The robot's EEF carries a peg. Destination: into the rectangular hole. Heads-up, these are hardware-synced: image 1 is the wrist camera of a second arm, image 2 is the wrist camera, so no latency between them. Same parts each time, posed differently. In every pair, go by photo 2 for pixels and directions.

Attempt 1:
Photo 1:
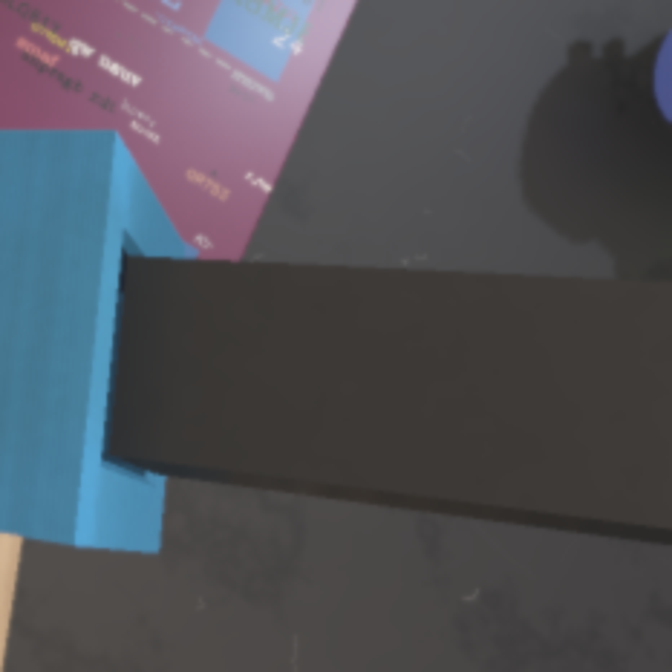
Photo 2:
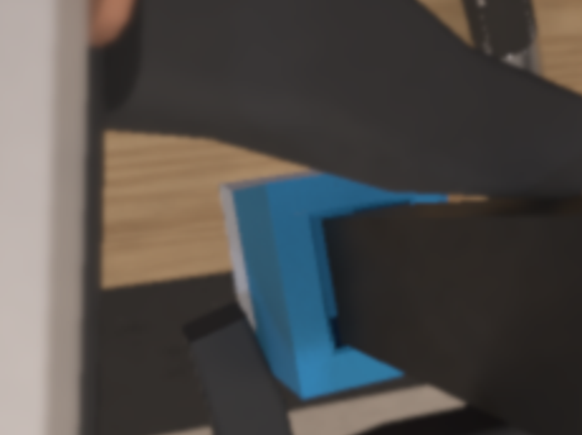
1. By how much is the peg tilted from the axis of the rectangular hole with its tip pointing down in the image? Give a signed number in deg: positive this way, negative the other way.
-0.1
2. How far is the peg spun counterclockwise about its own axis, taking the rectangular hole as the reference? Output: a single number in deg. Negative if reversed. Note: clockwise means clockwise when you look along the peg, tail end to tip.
0.0
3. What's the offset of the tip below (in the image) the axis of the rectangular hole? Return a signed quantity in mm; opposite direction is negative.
0
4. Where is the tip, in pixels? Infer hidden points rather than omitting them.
(376, 272)

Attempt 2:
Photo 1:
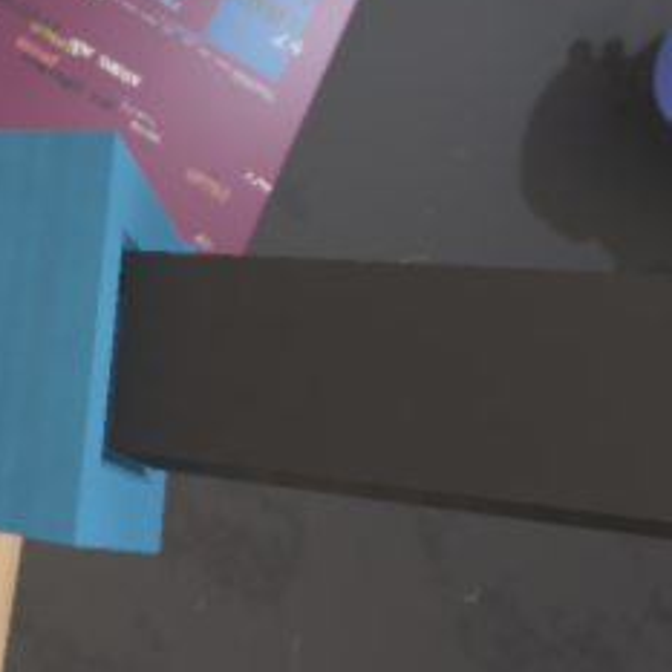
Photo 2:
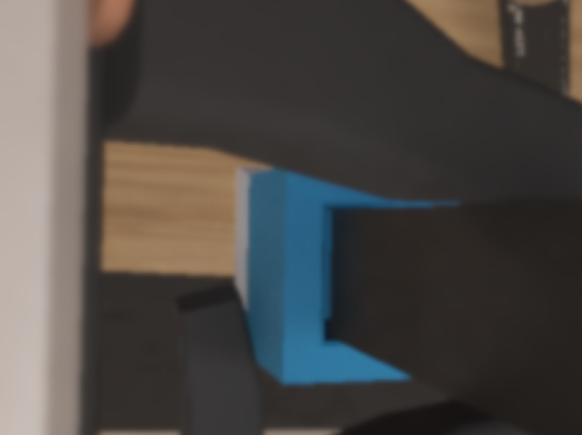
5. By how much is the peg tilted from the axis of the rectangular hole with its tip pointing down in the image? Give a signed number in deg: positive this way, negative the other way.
0.0
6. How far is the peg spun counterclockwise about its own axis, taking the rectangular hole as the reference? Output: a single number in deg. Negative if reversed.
0.0
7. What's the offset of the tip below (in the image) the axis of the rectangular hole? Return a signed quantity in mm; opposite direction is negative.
0
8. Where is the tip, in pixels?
(376, 273)

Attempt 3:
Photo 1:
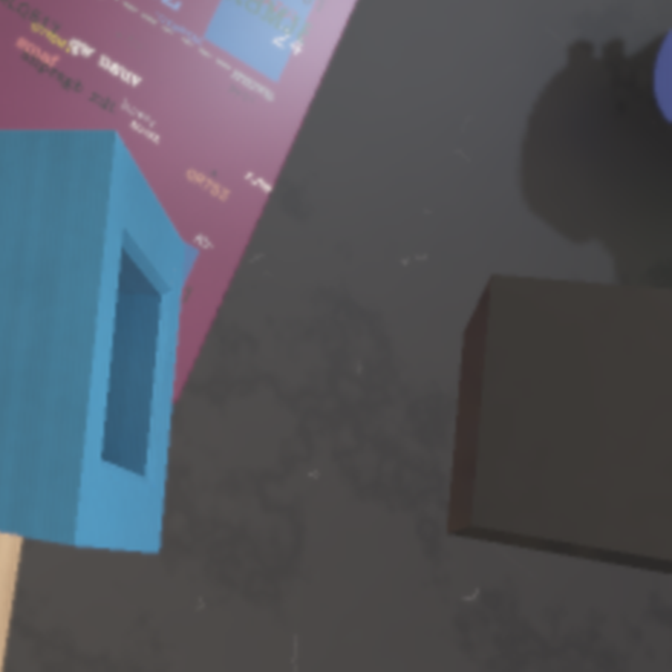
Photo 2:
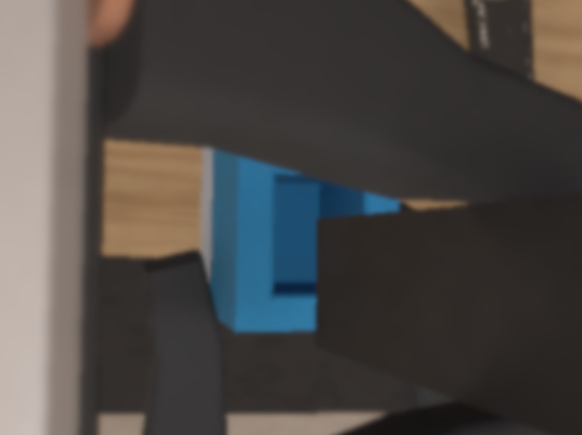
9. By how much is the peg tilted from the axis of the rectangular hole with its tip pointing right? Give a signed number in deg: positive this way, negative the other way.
-2.3
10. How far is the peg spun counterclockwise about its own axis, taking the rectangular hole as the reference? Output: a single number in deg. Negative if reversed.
0.0
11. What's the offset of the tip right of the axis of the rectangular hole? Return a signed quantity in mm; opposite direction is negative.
+2
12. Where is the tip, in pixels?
(362, 282)

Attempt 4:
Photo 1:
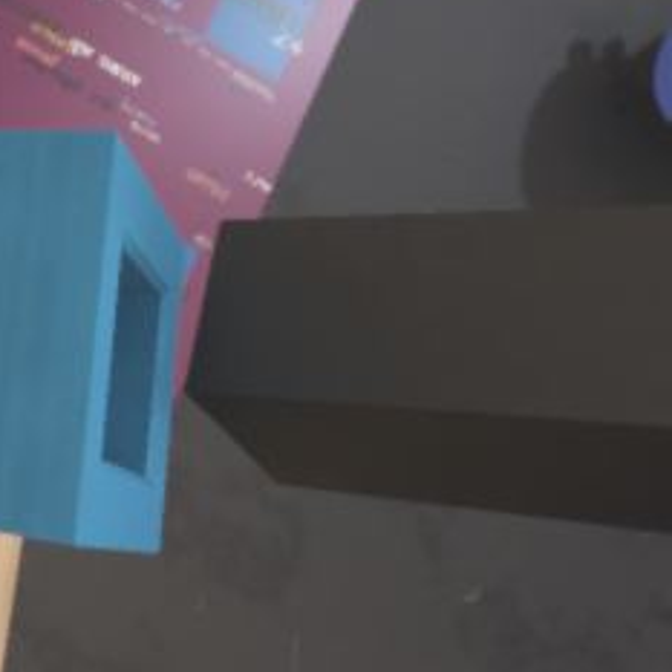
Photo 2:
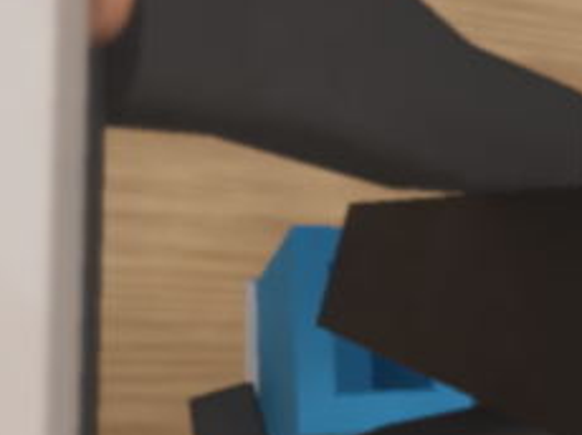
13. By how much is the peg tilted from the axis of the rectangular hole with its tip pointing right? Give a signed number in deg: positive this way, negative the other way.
-2.0
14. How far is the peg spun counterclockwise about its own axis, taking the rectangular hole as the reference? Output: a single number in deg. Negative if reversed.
-14.5
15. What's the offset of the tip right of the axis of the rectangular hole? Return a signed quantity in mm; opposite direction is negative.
-3
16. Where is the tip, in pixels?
(376, 275)

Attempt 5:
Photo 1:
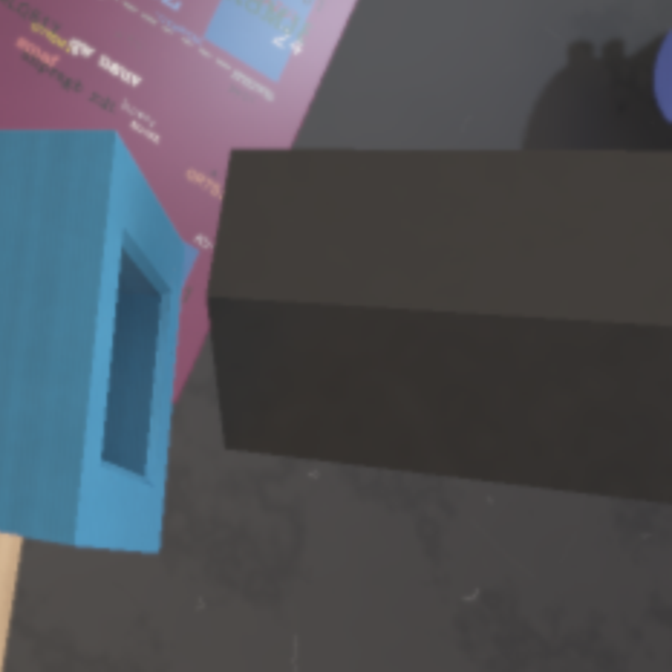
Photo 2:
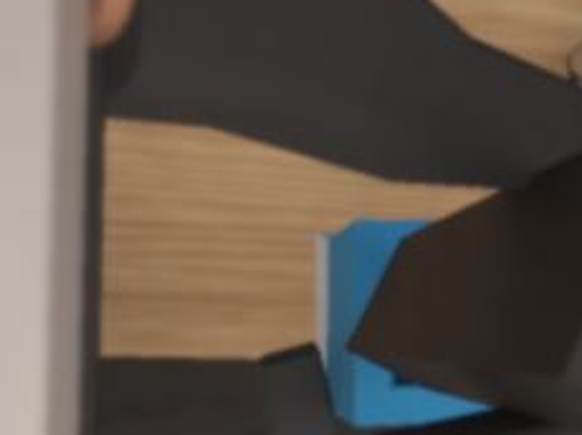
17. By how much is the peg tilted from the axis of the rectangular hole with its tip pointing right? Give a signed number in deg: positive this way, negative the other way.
0.0
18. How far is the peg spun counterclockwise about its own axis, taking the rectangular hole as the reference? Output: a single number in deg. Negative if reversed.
-27.3
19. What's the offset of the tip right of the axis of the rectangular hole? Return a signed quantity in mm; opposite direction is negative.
-5
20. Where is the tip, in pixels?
(413, 313)

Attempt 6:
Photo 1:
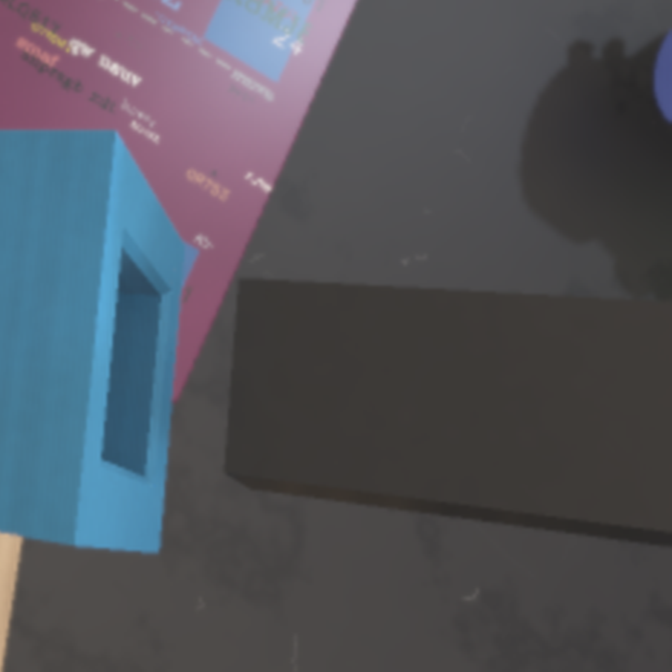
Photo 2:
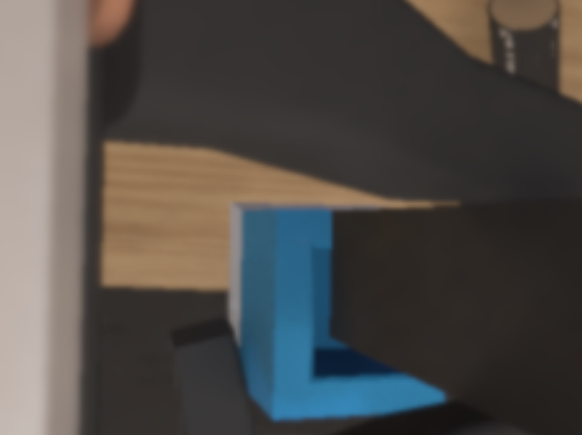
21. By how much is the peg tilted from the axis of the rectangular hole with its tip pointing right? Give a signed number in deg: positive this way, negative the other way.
0.0
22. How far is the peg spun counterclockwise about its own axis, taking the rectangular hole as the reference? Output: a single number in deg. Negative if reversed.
0.0
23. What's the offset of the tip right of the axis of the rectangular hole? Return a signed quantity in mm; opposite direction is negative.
0
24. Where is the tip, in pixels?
(376, 273)
